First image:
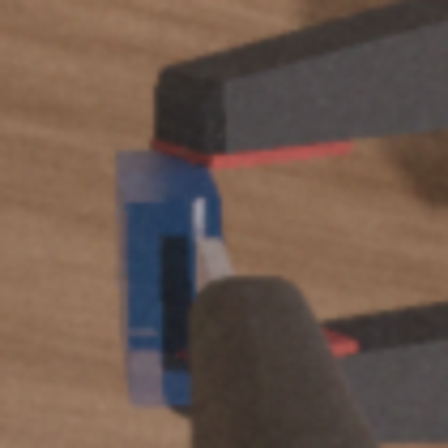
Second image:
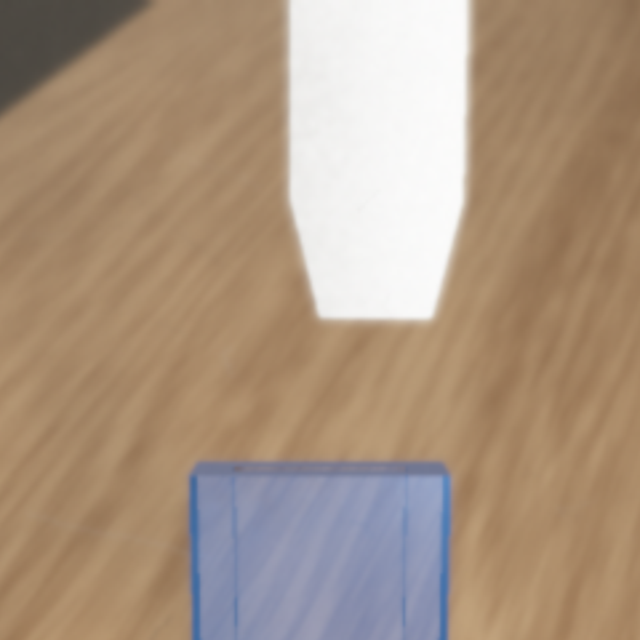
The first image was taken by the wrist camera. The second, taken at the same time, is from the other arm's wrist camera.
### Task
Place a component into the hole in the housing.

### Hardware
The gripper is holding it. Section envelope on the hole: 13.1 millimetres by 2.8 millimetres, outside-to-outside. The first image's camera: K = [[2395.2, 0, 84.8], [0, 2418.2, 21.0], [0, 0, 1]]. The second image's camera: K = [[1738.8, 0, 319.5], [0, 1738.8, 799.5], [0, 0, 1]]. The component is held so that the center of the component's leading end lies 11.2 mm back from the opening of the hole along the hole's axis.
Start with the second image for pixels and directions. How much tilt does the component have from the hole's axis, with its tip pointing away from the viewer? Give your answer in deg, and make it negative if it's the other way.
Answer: 0.2
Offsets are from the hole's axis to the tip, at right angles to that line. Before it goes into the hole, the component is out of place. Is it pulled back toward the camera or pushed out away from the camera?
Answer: Pulled back
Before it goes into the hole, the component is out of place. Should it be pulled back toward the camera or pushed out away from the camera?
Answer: Pushed out
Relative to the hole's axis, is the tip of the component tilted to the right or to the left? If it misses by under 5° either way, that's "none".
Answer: none
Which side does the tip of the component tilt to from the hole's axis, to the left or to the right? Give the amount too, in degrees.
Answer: 0.1° right
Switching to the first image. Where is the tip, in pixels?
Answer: [202, 287]
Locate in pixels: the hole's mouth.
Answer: [176, 303]
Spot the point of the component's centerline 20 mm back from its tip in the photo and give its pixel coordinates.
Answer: [220, 344]
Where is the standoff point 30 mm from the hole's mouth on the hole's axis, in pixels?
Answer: [198, 390]
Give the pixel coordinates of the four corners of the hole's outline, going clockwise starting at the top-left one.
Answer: [159, 234], [189, 233], [193, 372], [163, 373]
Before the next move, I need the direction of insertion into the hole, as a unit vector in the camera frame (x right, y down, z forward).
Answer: [-0.02, -0.12, 0.99]
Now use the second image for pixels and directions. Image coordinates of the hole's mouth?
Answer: [320, 468]
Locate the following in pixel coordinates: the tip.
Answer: [375, 316]
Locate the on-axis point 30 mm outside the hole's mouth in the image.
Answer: [320, 41]
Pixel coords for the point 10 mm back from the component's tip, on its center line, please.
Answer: [376, 171]
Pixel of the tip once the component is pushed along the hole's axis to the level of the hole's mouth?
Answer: [373, 471]
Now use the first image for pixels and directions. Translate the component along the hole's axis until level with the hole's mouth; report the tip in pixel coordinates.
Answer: [193, 260]
